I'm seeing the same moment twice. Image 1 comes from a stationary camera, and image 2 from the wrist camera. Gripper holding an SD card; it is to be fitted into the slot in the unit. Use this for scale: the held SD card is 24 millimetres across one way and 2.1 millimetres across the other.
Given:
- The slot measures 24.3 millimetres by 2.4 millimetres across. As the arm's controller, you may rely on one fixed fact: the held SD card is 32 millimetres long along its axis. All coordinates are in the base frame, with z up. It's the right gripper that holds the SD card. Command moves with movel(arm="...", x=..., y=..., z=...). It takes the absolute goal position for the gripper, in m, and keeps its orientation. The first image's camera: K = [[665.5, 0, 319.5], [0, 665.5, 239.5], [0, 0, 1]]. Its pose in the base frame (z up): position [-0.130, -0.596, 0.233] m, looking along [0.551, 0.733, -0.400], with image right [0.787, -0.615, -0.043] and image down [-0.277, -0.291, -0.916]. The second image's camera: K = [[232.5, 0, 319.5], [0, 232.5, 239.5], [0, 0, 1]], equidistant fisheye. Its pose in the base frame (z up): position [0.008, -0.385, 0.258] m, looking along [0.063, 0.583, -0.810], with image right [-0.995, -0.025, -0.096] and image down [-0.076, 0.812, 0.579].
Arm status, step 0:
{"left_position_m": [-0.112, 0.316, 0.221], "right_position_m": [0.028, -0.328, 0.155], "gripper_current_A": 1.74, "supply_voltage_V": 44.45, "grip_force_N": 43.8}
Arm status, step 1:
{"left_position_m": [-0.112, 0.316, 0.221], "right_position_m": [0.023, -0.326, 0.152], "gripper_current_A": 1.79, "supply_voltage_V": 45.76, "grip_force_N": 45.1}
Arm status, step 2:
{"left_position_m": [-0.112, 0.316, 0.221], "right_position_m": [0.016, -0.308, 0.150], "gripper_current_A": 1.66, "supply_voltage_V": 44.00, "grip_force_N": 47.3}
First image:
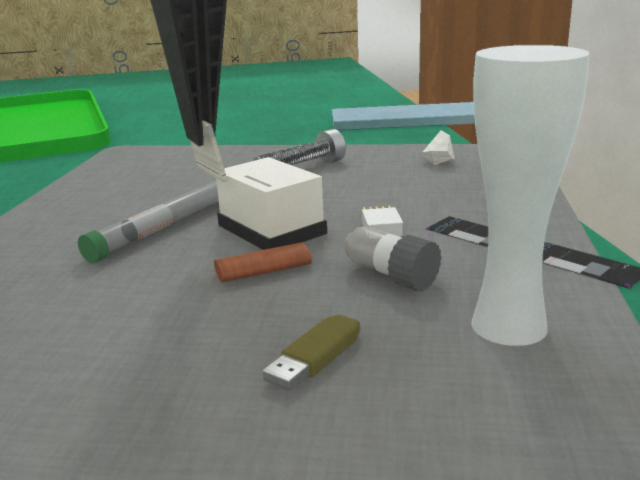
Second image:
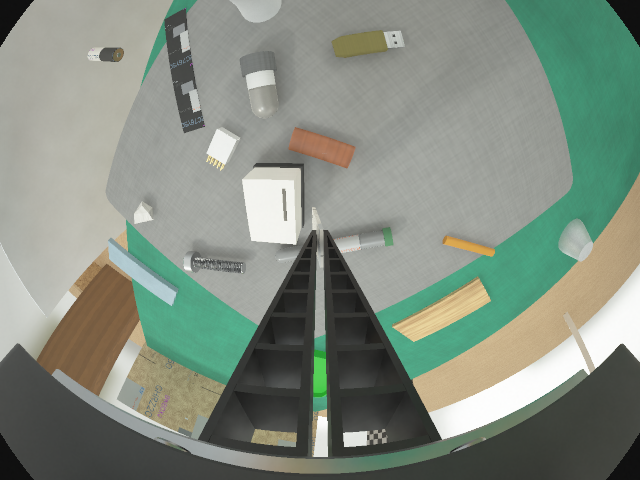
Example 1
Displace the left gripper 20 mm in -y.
movel(arm="left", x=-0.112, y=0.296, z=0.221)
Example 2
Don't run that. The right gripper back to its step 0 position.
movel(arm="right", x=0.028, y=-0.328, z=0.155)
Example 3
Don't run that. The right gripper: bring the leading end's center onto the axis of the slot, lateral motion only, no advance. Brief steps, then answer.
Now at [0.016, -0.308, 0.150]
Move by [0.020, -0.009, 0.000]
x: 0.016 + 0.020 = 0.036
y: -0.308 - 0.009 = -0.317
z: 0.150 + 0.000 = 0.150
Answer: movel(arm="right", x=0.036, y=-0.317, z=0.150)
